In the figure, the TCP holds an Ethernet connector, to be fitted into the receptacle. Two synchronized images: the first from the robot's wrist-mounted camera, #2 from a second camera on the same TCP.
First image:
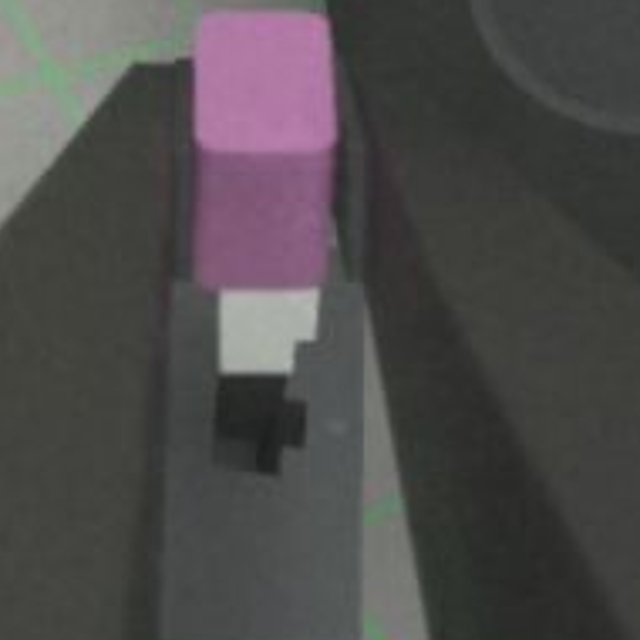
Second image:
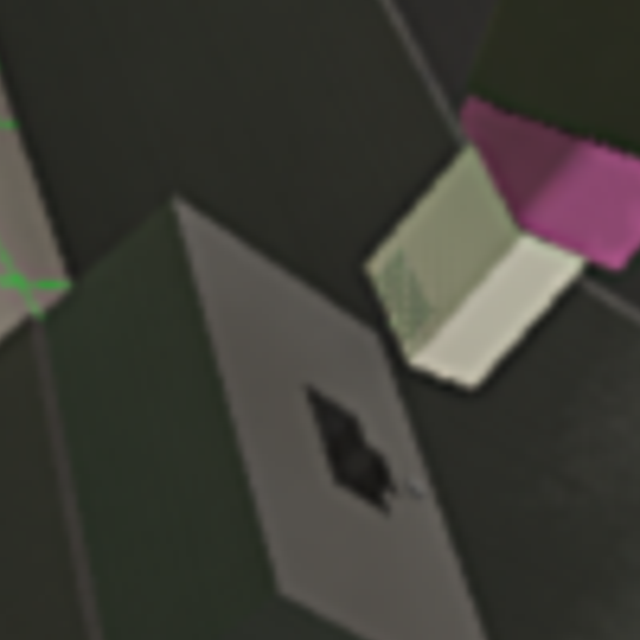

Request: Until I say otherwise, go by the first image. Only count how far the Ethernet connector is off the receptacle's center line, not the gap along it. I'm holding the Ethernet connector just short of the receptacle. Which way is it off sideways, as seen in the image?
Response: Left.
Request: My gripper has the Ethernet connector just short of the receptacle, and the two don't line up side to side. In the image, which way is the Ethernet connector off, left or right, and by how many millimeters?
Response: Left, 2.6 mm
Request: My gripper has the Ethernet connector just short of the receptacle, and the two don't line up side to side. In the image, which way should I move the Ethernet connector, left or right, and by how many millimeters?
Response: Right, 2.6 mm
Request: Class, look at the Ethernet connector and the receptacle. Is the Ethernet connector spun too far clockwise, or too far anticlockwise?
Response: anticlockwise
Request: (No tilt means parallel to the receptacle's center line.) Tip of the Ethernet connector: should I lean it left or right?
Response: Left.
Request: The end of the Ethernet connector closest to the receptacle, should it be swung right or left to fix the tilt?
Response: It should be swung left.
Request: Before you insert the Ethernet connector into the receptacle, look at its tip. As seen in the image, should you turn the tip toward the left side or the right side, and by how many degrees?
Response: The left side, 9.7 degrees
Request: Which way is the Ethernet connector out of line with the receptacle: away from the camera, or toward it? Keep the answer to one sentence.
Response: It is out of line away from the camera.
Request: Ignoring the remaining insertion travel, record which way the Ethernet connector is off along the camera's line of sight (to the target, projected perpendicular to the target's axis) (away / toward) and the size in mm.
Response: Away, 3.3 mm
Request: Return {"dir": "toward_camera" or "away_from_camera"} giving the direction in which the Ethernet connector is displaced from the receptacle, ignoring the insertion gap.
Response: {"dir": "away_from_camera"}
